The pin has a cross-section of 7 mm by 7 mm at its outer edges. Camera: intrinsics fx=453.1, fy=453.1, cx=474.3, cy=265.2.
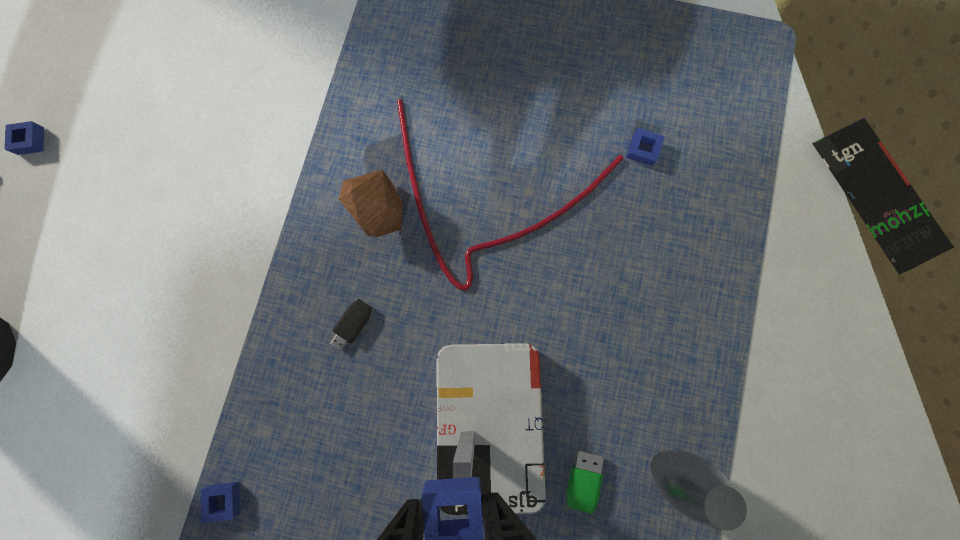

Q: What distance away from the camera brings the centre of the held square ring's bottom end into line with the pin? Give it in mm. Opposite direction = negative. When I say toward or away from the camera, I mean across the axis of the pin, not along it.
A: -0.5

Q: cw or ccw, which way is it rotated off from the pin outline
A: ccw

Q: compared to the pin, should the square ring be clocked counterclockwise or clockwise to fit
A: clockwise

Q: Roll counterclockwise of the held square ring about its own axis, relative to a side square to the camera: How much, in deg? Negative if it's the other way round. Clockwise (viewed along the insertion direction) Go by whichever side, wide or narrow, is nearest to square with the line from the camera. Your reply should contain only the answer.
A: +8

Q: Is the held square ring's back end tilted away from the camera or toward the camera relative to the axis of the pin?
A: Away

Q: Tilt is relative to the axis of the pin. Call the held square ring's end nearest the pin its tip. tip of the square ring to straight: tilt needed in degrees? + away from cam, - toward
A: +11°

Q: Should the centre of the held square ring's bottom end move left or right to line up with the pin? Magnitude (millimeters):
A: 0.6 mm right

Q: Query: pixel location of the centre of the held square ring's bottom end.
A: [454, 505]

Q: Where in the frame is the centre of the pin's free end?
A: [461, 472]

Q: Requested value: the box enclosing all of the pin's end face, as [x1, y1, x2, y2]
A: [452, 462, 471, 481]

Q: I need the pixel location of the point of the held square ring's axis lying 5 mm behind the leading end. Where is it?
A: [453, 514]

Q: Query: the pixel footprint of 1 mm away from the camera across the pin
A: 2.7

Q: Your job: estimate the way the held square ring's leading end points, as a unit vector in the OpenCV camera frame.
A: [-0.01, -0.04, 1.00]

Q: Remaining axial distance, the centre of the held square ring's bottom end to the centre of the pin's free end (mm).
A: 35.6 mm

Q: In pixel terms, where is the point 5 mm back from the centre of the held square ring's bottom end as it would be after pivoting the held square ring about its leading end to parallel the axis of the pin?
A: [452, 511]

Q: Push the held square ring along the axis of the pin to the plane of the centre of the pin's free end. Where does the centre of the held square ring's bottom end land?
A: [460, 473]
